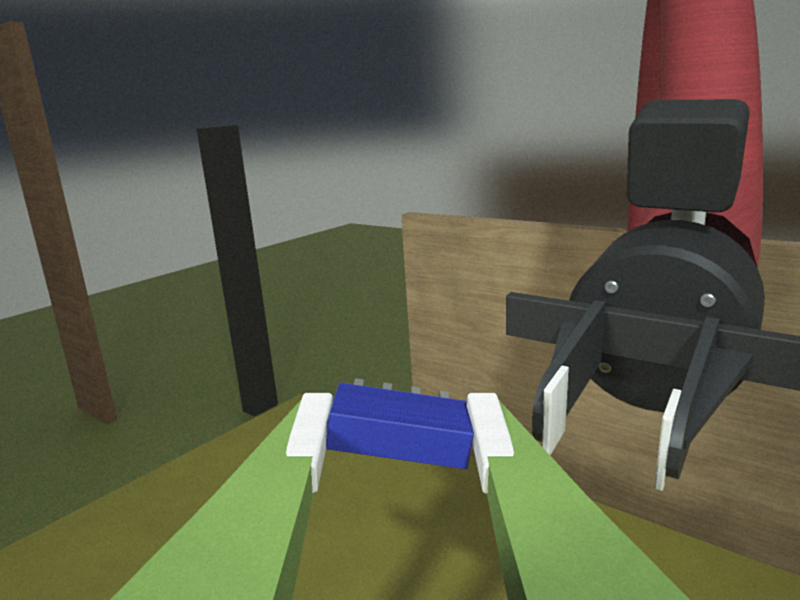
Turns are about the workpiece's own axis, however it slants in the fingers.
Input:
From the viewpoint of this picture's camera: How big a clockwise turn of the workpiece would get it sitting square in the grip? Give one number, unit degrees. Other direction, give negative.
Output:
-8

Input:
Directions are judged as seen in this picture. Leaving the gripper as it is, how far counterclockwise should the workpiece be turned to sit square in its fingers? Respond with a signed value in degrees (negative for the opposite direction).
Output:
8

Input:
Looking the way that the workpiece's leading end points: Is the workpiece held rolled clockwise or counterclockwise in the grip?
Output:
clockwise
